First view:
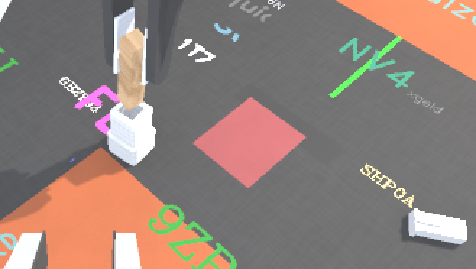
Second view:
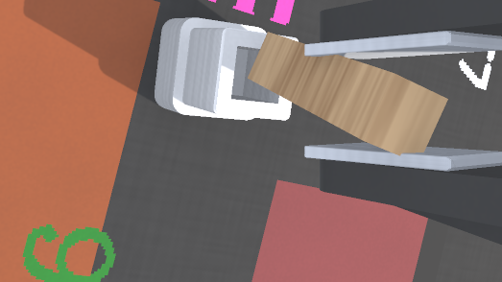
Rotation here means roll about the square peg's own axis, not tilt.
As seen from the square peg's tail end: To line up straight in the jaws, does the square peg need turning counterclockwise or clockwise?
Counterclockwise

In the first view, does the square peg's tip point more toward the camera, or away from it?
Away

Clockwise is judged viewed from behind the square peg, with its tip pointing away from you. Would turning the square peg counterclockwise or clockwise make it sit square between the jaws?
Counterclockwise
